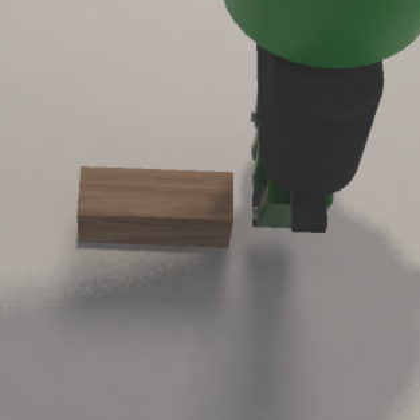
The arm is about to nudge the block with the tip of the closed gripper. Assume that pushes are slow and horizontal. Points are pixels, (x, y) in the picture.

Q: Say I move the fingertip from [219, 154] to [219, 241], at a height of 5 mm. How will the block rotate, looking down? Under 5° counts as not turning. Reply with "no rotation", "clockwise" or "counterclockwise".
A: clockwise
